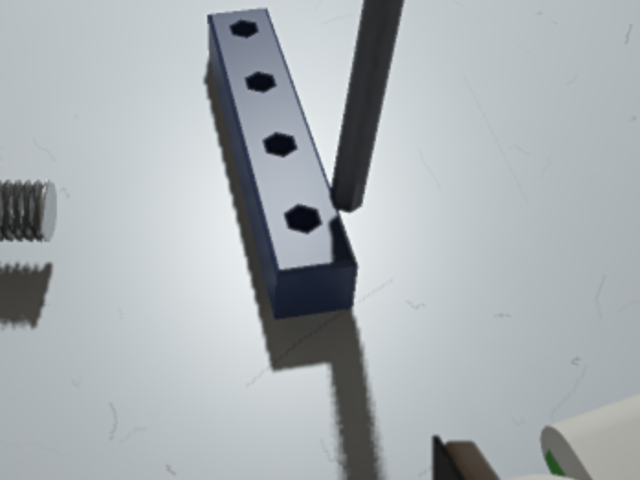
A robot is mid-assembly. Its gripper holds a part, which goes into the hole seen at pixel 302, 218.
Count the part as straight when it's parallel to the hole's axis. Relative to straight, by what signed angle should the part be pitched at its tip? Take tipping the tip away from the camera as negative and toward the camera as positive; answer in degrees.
-4°

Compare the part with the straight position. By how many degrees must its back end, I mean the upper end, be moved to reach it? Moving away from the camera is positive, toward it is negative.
-4°

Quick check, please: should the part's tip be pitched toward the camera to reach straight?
No

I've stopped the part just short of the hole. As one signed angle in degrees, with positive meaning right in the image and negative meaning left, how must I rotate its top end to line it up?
-4°

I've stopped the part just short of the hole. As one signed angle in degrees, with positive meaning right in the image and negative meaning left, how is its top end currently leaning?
4°

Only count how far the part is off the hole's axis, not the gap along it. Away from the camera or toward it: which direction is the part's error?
Away from the camera.

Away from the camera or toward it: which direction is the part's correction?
Toward the camera.

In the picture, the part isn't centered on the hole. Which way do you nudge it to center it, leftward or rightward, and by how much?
Leftward, 9.9 mm

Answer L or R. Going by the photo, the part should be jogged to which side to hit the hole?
L
